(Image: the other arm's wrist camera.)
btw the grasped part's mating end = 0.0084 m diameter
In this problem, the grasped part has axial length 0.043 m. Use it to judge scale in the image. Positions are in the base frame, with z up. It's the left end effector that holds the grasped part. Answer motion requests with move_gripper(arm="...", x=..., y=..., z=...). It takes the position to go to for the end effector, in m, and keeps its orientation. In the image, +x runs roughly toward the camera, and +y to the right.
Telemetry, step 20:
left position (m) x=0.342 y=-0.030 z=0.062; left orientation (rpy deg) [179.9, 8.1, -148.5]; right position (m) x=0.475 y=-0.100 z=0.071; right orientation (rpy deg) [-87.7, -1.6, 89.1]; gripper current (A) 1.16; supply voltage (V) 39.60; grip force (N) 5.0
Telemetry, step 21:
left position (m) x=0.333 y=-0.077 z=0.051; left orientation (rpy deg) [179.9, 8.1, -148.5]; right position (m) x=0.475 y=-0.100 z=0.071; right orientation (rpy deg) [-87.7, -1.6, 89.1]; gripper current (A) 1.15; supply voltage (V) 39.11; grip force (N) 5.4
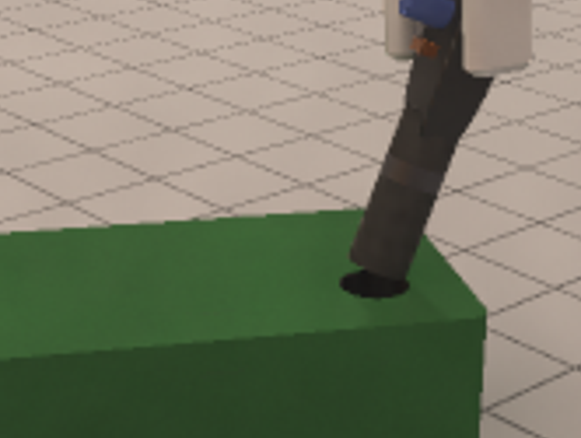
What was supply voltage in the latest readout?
39.11 V
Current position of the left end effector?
x=0.333 y=-0.077 z=0.051
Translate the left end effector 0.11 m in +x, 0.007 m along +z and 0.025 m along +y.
move_gripper(arm="left", x=0.443, y=-0.052, z=0.058)
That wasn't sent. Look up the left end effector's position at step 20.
x=0.342 y=-0.030 z=0.062
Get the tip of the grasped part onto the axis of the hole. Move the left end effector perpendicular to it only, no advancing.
move_gripper(arm="left", x=0.335, y=-0.077, z=0.051)
